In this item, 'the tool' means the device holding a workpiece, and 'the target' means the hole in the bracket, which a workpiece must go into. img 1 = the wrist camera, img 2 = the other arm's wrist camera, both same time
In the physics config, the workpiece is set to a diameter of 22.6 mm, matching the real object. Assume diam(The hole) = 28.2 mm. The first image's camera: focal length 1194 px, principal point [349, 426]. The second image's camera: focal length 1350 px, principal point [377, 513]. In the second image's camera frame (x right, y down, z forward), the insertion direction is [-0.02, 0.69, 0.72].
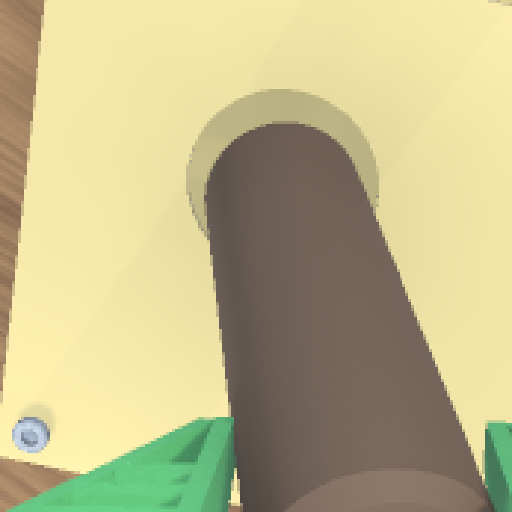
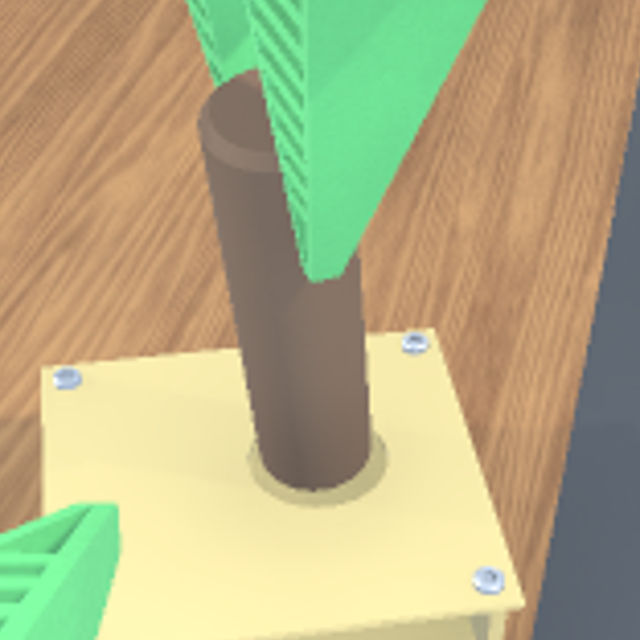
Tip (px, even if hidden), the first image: [282, 193]
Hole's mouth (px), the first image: [283, 186]
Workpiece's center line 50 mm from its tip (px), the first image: [327, 368]
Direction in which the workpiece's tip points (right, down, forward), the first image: [-0.15, -0.55, 0.82]
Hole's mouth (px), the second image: [318, 457]
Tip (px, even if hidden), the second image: [316, 449]
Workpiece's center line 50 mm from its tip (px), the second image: [294, 280]
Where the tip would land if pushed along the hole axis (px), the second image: [316, 458]
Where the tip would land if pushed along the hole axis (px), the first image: [283, 189]
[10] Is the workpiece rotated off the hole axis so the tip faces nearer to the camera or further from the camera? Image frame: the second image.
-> Further
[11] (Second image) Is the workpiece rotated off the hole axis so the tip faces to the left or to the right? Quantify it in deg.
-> Right, 3.5°
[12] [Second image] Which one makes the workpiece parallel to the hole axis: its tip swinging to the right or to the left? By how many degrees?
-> Left, 3.5°
